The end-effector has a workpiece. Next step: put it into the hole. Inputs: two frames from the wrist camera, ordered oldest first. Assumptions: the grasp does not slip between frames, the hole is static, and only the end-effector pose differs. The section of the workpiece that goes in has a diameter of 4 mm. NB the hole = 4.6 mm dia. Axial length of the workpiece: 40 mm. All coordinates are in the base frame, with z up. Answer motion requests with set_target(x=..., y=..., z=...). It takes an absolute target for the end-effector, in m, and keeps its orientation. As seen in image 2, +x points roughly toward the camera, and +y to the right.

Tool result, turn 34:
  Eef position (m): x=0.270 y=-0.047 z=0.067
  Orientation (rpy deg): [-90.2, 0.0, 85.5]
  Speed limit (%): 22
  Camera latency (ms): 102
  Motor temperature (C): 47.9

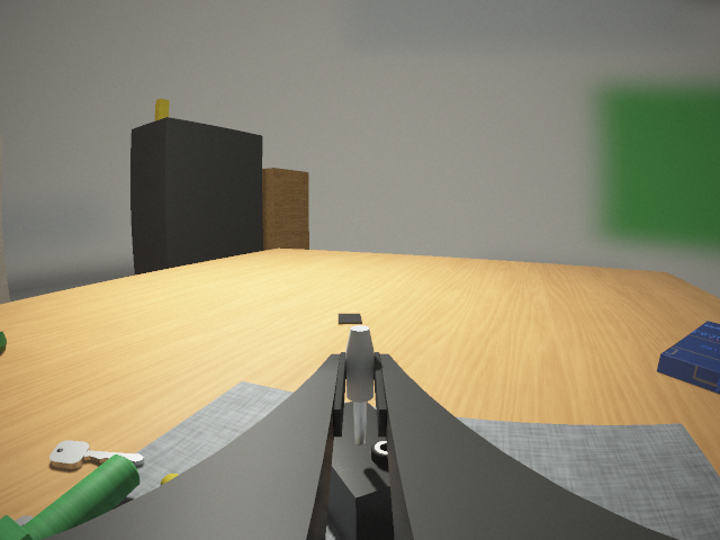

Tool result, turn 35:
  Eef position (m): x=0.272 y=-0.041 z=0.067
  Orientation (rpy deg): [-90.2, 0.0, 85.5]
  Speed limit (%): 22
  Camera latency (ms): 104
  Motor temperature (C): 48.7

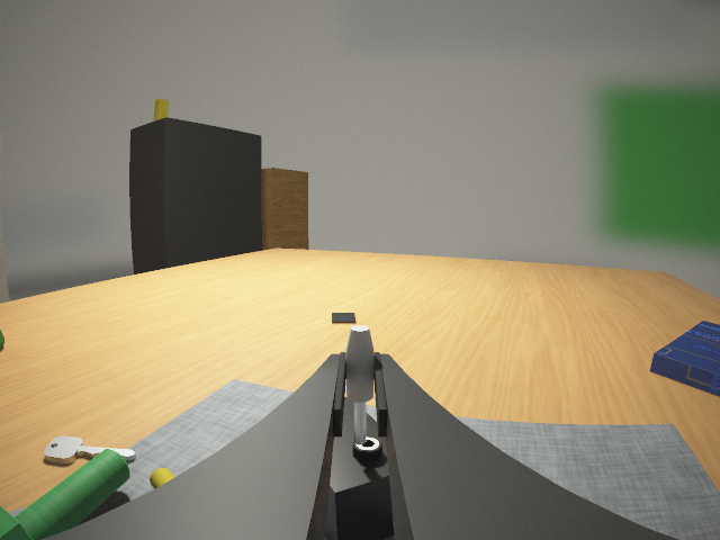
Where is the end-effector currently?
x=0.272 y=-0.041 z=0.067
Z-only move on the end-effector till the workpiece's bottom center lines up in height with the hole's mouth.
set_target(x=0.272, y=-0.041, z=0.064)
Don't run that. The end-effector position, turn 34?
x=0.270 y=-0.047 z=0.067
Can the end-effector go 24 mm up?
set_target(x=0.272, y=-0.041, z=0.091)
